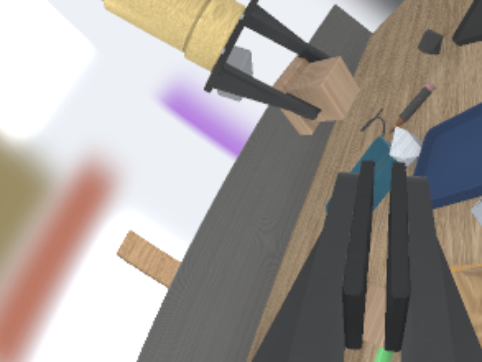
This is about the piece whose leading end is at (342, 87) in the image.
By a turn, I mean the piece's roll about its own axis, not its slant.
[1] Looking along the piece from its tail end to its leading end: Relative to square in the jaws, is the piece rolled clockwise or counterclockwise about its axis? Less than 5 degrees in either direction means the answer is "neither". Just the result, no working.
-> Counterclockwise

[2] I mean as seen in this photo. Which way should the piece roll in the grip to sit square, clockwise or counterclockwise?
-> Counterclockwise

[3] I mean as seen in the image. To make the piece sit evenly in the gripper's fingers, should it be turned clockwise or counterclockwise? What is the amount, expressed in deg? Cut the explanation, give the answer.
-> Counterclockwise, 15.7 degrees

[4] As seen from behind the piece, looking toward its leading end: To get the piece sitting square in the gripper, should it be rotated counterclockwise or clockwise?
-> Clockwise
